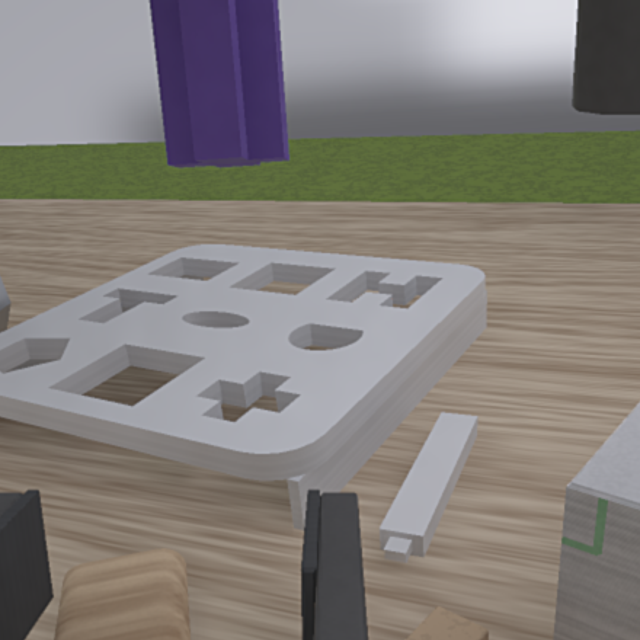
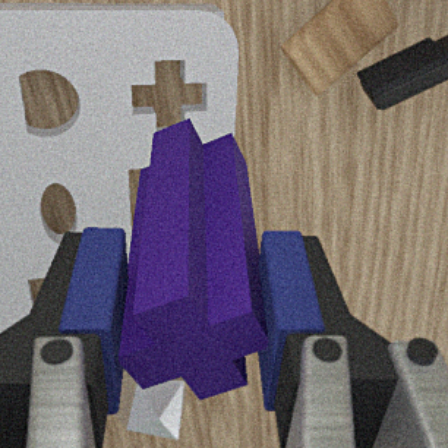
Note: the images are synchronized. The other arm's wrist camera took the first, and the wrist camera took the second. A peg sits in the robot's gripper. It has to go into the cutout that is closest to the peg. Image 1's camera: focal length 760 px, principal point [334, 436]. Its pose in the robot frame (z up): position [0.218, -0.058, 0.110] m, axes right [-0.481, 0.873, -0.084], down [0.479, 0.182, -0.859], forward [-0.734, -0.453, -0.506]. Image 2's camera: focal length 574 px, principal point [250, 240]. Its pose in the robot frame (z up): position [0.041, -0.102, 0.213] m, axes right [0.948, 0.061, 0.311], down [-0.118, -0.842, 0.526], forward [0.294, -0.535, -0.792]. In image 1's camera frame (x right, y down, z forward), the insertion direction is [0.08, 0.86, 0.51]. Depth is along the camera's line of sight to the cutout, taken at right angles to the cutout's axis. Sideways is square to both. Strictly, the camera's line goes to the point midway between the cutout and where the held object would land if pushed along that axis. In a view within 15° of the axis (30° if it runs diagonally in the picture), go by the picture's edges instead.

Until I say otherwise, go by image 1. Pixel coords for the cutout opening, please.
[247, 395]
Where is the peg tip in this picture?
[230, 162]
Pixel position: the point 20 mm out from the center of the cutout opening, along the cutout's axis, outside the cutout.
[236, 323]
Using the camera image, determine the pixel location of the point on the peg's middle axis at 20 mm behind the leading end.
[221, 66]
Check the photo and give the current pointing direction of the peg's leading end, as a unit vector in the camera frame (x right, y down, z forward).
[0.06, 0.96, 0.28]
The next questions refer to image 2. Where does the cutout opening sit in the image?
[170, 98]
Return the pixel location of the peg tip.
[193, 166]
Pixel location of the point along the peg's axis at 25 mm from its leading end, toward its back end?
[193, 223]
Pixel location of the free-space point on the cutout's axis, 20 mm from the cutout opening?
[182, 119]
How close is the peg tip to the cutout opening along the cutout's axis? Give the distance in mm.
57.0 mm
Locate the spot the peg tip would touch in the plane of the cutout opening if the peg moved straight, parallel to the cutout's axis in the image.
[154, 95]
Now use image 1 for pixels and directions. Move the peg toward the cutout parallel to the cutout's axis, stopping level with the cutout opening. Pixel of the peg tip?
[263, 387]
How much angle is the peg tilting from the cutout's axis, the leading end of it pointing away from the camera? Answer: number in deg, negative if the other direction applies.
-14
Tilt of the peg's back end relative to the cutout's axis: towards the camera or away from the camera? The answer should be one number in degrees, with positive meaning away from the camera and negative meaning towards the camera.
+14
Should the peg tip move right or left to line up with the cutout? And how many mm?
4.2 mm left
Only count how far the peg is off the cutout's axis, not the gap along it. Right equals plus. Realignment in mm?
-4.2 mm
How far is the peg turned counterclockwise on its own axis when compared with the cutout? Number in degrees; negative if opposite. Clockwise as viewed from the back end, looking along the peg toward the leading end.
+27
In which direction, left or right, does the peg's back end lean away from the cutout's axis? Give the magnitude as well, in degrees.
4 degrees right
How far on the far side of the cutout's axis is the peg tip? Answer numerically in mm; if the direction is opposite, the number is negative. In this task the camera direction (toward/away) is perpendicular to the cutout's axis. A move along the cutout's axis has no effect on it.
+3.4
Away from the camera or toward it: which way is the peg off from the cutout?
away
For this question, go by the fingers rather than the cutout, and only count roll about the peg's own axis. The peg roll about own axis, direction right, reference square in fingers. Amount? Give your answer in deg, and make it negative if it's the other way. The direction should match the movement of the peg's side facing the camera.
+27
